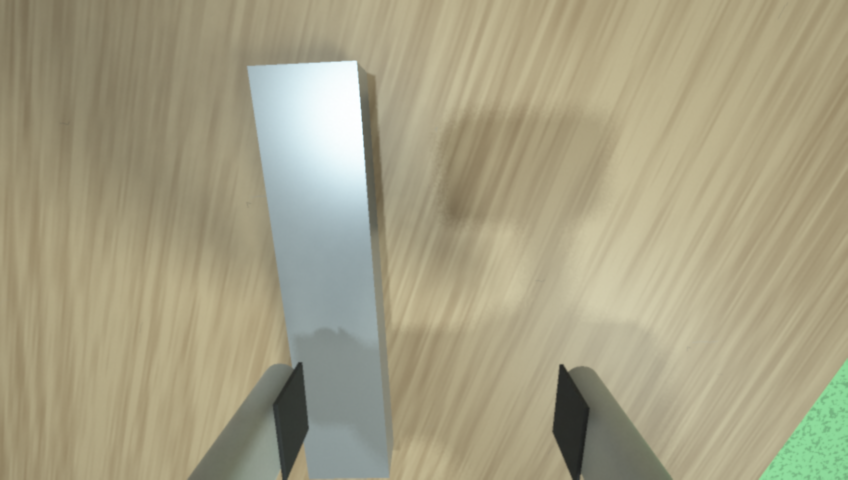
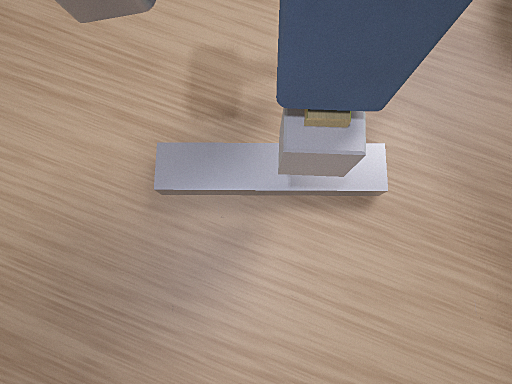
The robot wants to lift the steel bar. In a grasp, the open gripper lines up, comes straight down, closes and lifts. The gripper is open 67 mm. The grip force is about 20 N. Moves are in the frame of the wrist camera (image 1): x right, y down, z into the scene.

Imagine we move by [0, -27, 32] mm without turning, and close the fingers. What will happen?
A finger hits the steel bar on the way in.

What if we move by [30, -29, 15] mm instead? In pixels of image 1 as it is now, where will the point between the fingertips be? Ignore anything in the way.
[525, 281]

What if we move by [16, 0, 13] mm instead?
[482, 378]
